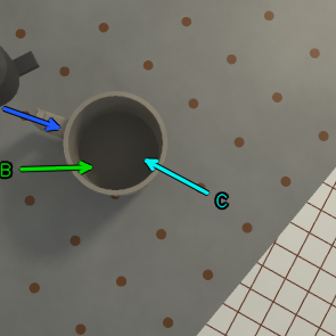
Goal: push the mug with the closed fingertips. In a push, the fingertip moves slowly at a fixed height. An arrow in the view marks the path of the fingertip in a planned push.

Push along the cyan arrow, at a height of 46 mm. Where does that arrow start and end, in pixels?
From [207, 193] to [146, 160]

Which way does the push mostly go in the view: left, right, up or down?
left

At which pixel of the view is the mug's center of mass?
[110, 146]

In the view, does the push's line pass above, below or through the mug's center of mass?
Through it

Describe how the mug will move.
It slides along with almost no turn.
